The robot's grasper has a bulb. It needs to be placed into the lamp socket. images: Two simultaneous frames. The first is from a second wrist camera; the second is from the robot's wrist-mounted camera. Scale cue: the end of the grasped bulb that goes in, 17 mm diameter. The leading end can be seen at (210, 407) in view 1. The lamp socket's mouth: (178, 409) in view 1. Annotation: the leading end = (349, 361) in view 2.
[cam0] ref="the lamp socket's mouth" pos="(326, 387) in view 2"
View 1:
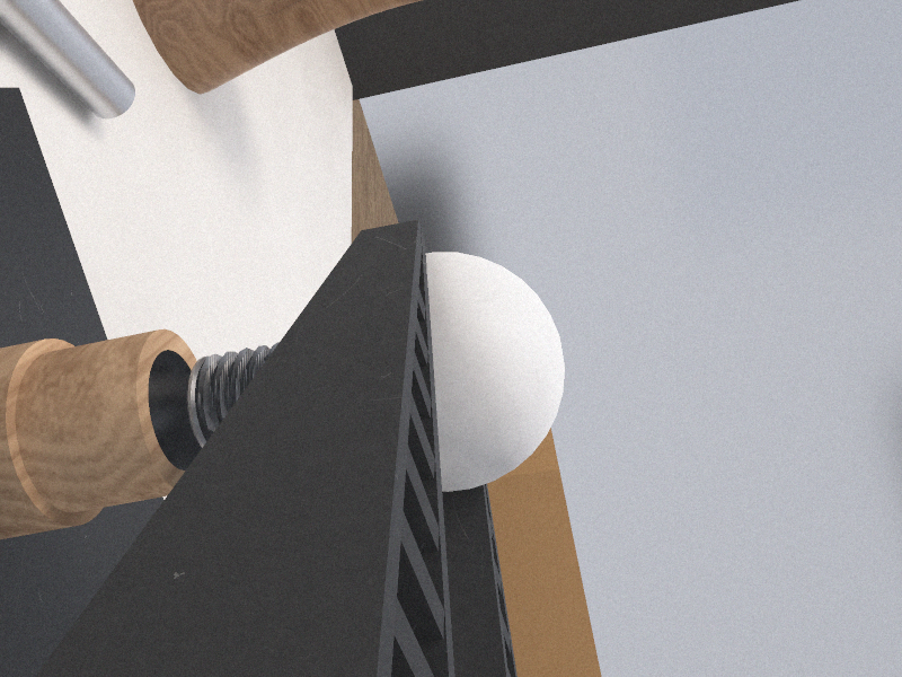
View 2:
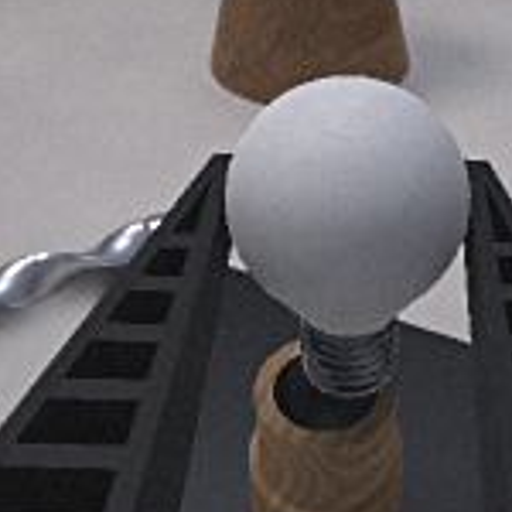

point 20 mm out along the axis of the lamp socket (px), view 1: (304, 385)
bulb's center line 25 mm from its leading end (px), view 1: (361, 383)
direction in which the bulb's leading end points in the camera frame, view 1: [-0.97, 0.16, 0.15]
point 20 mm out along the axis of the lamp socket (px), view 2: (326, 305)
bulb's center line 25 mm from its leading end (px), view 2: (348, 261)
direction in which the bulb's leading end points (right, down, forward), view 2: [-0.02, 0.78, 0.63]
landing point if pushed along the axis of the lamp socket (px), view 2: (349, 372)
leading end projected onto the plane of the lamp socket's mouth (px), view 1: (193, 410)
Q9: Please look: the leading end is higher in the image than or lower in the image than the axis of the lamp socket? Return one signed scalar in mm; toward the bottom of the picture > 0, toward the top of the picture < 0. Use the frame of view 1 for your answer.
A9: 0.6
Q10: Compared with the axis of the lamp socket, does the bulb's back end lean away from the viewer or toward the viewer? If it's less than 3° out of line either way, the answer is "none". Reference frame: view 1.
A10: toward
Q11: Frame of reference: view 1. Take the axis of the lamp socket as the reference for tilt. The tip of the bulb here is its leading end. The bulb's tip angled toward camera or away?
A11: away
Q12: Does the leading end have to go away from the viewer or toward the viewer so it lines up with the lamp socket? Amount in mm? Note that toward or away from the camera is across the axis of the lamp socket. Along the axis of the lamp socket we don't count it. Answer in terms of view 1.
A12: 5.3 mm toward
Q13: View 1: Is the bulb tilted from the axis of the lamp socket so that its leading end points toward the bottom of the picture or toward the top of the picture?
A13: up
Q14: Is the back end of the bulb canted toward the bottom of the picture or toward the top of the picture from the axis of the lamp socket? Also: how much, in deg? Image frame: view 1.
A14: 2° down
